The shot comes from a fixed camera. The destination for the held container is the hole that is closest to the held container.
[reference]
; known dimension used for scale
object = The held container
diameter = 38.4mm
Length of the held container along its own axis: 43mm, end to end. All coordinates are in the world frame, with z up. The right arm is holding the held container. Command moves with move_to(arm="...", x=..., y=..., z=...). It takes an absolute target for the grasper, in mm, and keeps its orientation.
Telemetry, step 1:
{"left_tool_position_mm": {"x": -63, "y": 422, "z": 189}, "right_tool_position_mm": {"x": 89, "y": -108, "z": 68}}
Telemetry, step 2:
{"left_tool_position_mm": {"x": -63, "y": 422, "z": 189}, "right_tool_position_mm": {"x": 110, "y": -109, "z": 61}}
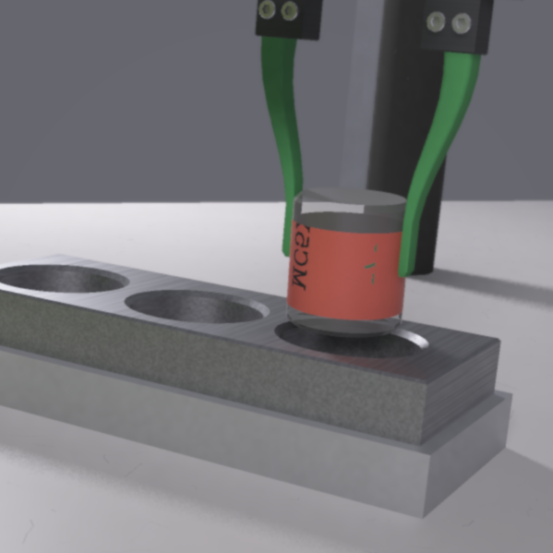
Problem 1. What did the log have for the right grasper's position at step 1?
{"x": 89, "y": -108, "z": 68}
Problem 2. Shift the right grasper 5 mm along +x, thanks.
move_to(arm="right", x=115, y=-109, z=61)
